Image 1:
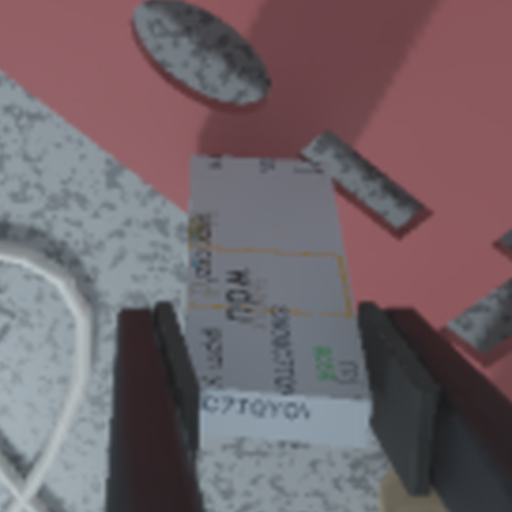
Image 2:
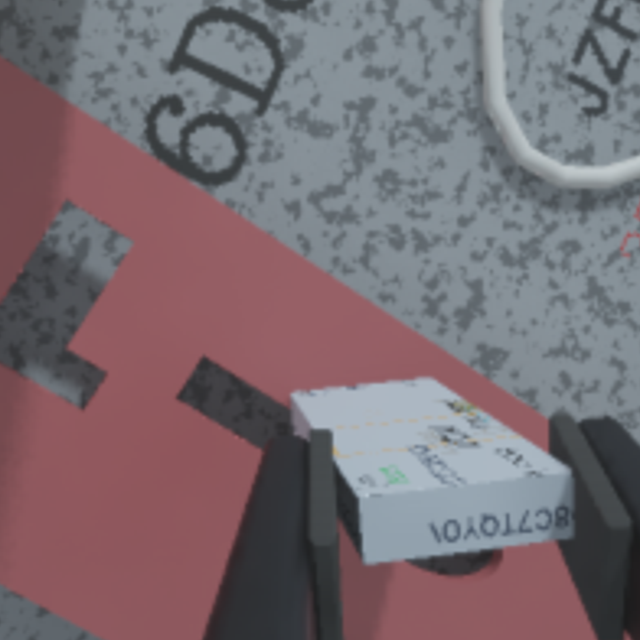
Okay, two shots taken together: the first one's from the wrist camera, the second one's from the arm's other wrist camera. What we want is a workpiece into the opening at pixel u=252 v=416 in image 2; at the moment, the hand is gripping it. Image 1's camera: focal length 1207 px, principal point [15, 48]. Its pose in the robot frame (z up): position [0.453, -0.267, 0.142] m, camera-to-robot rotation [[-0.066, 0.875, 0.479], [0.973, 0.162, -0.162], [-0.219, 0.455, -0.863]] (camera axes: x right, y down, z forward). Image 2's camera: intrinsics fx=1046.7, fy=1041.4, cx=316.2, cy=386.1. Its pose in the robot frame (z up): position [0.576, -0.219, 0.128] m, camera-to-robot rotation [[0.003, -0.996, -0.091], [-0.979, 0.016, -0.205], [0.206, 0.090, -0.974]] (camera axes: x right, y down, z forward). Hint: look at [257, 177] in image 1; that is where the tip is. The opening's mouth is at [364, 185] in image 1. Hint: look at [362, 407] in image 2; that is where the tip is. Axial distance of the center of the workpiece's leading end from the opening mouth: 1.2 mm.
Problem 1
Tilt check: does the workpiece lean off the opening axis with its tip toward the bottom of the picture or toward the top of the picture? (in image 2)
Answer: up
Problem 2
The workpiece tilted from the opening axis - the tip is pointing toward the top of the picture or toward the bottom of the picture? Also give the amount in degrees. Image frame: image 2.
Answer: 5 deg up
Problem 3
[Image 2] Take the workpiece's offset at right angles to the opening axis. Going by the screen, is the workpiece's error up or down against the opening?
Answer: The error is up on the screen.
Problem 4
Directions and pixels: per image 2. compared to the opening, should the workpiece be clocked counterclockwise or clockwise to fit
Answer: clockwise
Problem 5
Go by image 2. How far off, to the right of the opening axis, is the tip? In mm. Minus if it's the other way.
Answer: 16
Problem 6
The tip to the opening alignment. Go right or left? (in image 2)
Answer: left
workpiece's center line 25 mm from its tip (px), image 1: [264, 266]
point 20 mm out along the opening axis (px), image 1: [368, 264]
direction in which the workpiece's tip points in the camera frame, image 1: [0.15, -0.39, 0.91]
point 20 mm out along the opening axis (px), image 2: [275, 434]
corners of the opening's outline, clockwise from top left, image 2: [202, 354], [328, 432], [301, 476], [174, 399]
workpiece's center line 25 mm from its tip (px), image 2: [399, 445]
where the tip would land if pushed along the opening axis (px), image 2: [360, 406]
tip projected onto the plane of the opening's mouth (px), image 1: [258, 173]
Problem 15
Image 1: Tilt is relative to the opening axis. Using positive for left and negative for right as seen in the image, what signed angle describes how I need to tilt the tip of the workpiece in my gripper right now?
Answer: -4°
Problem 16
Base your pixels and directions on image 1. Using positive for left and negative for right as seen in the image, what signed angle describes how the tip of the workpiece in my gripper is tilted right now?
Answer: 4°
